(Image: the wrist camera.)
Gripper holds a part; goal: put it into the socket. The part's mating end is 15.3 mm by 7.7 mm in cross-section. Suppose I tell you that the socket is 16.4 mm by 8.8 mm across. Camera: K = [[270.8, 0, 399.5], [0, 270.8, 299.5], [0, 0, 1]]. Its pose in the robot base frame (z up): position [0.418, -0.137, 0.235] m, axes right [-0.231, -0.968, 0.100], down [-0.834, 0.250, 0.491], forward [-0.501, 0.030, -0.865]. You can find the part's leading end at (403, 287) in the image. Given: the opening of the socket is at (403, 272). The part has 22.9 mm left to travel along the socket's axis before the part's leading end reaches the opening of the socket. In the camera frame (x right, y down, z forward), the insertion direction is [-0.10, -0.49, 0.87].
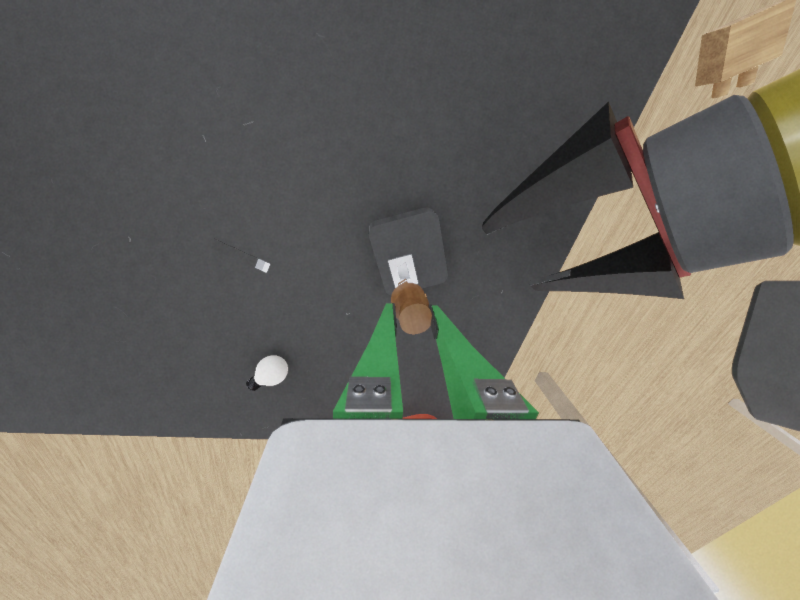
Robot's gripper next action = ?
Swing the part's rear end 3° left, pivoting on its leading end. Shift the part 3.0 mm right and 2.5 mm to the near side. Then slide it straight in.
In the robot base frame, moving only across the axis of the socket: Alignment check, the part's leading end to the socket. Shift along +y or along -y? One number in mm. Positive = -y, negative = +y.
3.0
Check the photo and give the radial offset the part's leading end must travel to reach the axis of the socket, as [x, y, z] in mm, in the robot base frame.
[2.5, -3.0, 0.0]
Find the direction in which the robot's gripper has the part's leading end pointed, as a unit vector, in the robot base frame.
[0.00, 0.06, -1.00]
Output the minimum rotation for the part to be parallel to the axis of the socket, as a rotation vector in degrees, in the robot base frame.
[-3, 0, 0]
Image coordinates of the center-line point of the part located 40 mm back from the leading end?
(413, 313)
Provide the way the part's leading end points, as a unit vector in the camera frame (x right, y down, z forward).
[-0.16, -0.48, 0.86]
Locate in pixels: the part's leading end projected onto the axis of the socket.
(406, 283)
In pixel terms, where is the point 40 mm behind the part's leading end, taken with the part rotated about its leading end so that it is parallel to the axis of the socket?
(410, 314)
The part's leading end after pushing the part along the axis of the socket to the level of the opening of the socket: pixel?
(400, 275)
